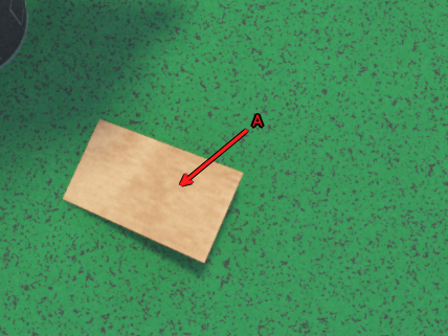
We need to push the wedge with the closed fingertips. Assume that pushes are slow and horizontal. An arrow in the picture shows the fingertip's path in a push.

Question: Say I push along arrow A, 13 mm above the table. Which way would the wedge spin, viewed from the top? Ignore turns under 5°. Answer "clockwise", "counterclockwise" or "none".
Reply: none
